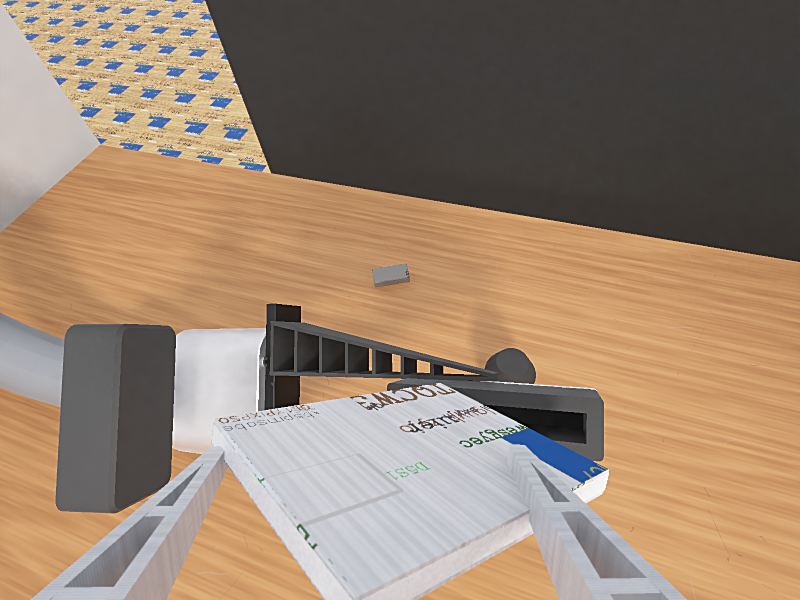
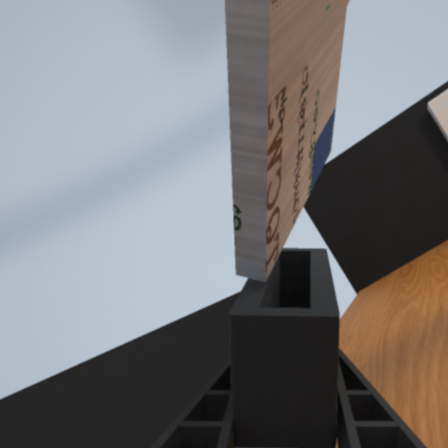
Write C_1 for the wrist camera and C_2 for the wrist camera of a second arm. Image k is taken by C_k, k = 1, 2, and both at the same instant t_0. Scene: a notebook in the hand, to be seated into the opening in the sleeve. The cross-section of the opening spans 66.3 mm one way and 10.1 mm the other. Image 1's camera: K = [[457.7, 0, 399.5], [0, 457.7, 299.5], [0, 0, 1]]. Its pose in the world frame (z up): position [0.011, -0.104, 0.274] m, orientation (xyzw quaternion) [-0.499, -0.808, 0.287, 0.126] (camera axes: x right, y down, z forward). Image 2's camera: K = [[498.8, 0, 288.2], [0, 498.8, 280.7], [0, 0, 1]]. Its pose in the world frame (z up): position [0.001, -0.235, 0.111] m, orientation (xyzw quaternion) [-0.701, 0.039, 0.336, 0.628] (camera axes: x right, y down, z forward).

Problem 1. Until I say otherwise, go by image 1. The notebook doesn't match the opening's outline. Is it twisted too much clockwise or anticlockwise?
clockwise
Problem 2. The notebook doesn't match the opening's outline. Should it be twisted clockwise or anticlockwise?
anticlockwise
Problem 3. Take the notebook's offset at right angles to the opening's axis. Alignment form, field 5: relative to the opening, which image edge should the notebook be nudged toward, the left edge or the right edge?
Left edge
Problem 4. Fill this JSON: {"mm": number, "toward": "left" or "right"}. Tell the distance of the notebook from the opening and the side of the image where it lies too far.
{"mm": 9.9, "toward": "right"}
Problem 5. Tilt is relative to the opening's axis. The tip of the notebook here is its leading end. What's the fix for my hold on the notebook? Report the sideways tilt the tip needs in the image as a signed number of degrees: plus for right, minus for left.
-30°
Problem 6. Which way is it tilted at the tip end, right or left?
right
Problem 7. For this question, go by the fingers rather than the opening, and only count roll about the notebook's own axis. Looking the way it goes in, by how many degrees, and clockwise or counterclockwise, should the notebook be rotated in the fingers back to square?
It should be rotated 13° counterclockwise back to square.
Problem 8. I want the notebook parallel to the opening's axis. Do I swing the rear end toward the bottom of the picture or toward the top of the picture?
up
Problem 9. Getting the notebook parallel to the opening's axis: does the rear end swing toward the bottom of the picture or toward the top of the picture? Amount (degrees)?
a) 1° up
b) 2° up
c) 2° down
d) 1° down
b
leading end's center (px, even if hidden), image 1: (509, 429)
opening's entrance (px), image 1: (486, 419)
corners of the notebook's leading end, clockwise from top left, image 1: (441, 384), (608, 470), (603, 490), (439, 399)
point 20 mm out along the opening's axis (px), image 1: (476, 429)
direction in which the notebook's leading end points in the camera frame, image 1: [0.76, 0.01, 0.65]
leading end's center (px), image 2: (291, 204)
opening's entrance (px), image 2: (291, 272)
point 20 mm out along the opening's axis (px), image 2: (291, 193)
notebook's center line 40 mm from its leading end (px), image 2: (299, 48)
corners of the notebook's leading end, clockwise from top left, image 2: (310, 149), (328, 153), (263, 282), (238, 276)
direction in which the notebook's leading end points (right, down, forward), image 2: [-0.04, 0.73, 0.68]
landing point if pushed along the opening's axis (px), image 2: (290, 264)
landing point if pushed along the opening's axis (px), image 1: (514, 420)
